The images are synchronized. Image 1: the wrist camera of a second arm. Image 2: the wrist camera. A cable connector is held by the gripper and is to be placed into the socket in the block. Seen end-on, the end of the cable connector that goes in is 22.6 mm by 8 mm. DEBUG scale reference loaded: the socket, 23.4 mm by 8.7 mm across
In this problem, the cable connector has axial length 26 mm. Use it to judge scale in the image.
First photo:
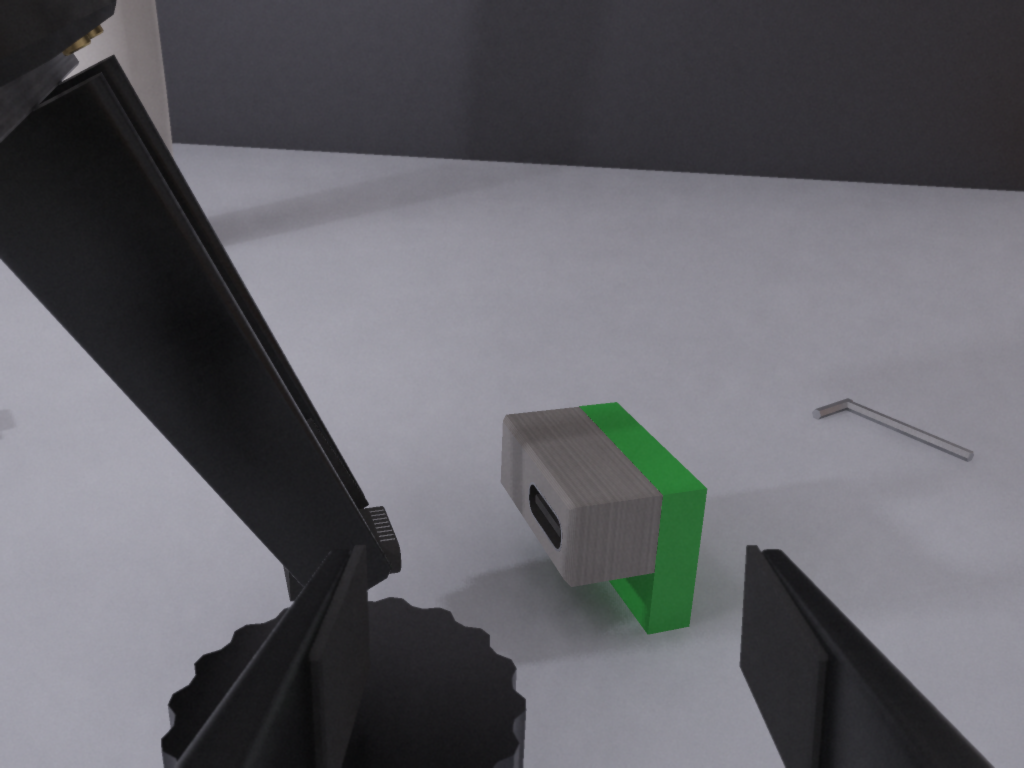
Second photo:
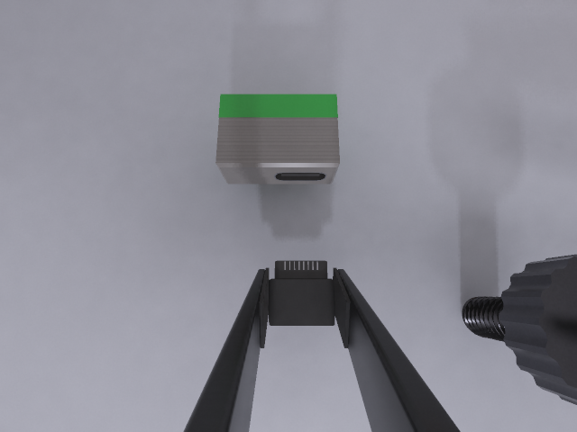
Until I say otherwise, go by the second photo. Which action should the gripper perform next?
It's lined up and straight, so guide it straight in.
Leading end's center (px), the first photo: (391, 538)
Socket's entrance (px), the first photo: (544, 515)
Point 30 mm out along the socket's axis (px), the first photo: (430, 532)
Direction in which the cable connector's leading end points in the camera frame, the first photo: [0.95, -0.09, 0.31]
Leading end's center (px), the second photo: (300, 261)
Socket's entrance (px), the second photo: (300, 176)
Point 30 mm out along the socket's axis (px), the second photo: (301, 239)
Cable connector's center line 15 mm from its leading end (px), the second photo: (301, 297)
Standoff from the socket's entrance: 39.8 mm
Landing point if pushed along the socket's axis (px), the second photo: (299, 176)
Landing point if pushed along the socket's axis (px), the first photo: (544, 515)
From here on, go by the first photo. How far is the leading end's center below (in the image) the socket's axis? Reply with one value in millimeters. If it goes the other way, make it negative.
0.0
